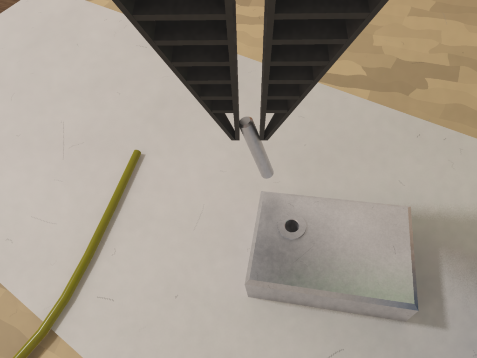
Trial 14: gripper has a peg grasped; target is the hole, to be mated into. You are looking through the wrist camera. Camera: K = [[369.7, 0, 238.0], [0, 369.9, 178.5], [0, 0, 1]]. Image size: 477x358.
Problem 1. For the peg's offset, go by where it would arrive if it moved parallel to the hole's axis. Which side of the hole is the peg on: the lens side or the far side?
the far side

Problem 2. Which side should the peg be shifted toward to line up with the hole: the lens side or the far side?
the lens side

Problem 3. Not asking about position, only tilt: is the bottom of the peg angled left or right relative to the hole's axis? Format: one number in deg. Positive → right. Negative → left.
12

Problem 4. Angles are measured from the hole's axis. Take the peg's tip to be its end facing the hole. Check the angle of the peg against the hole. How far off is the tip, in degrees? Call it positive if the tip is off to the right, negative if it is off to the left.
+12°

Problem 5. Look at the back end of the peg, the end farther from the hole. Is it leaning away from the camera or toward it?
Away

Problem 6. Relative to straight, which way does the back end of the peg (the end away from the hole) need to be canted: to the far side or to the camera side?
Camera side

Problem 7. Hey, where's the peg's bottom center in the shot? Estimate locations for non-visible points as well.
(267, 174)

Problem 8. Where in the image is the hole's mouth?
(291, 225)

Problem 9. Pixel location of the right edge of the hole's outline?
(298, 225)

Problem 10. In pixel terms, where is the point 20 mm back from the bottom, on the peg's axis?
(256, 147)

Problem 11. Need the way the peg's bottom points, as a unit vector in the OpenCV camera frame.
[0.31, 0.56, 0.77]

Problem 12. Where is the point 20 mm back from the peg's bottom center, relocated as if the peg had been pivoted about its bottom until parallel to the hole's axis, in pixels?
(266, 148)

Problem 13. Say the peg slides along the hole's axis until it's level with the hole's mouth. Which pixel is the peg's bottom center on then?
(268, 188)
